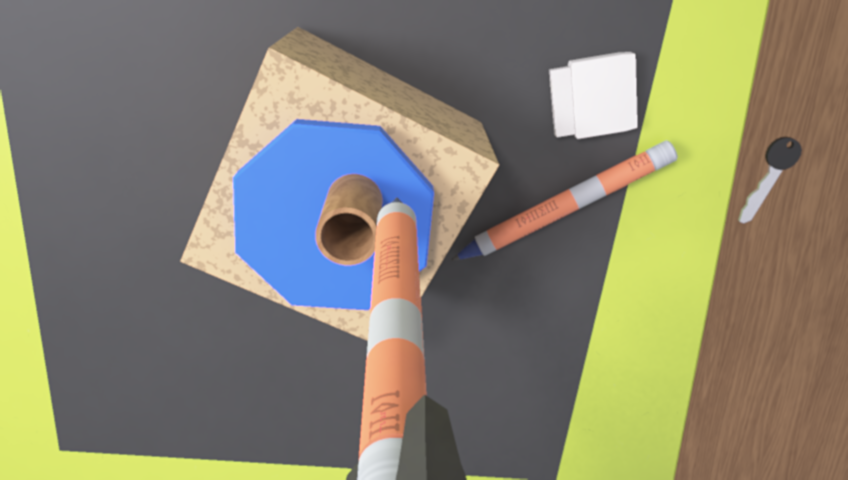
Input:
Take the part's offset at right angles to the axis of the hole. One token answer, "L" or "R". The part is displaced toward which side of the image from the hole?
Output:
R

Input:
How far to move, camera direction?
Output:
21.2 mm away from the camera.

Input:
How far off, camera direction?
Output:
21.2 mm too close to the camera.

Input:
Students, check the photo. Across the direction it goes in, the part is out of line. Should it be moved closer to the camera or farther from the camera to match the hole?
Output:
Farther
